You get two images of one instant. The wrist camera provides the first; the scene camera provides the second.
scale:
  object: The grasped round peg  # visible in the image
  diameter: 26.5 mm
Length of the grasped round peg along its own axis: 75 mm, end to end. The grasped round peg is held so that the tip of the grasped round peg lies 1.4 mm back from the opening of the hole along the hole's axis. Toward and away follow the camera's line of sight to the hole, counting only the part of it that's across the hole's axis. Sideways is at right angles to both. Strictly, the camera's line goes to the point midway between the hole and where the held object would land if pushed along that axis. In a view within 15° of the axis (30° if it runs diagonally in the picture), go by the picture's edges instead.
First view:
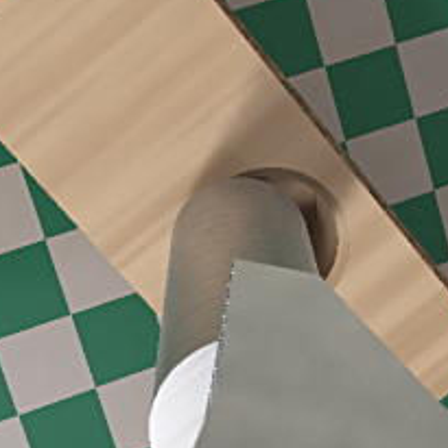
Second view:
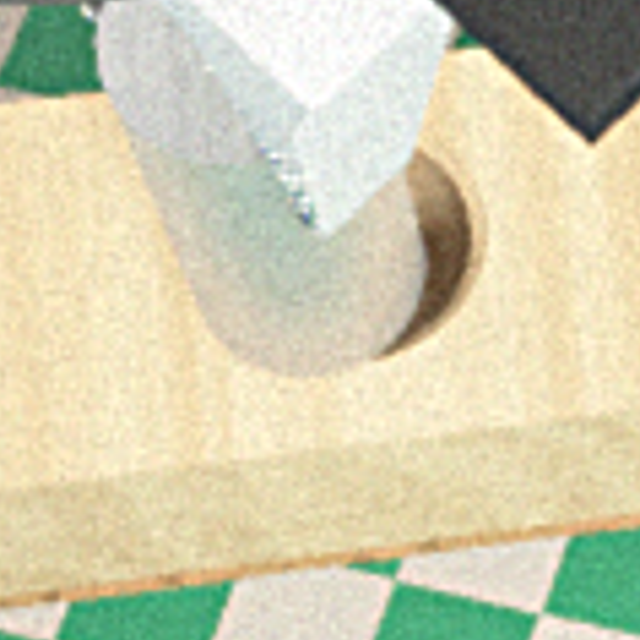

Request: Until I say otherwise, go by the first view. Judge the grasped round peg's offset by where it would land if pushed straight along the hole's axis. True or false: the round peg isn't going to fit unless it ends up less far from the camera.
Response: False
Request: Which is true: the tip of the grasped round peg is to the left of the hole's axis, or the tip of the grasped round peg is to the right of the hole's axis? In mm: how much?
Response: 5.2 mm left
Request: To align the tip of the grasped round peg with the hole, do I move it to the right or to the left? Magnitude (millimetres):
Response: 5.2 mm right
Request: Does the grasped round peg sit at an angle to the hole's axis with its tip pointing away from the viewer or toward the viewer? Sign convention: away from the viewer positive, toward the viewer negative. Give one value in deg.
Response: -2
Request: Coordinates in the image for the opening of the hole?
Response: x=270, y=246
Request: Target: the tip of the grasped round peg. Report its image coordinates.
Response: x=239, y=243
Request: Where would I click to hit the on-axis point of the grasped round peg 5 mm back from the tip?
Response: x=240, y=251
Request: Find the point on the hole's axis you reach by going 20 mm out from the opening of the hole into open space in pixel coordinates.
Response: x=284, y=276
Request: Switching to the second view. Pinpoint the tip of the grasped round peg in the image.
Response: x=308, y=267
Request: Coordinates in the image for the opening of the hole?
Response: x=349, y=235
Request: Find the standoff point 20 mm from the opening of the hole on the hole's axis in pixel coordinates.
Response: x=330, y=163
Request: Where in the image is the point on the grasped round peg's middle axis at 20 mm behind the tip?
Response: x=290, y=211
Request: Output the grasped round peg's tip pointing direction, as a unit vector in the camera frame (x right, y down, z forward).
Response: [-0.09, 0.31, 0.95]
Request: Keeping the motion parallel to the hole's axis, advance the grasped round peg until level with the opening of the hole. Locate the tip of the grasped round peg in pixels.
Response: x=310, y=271
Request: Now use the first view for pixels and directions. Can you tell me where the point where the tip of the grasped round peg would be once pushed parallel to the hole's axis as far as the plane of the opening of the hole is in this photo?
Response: x=239, y=241
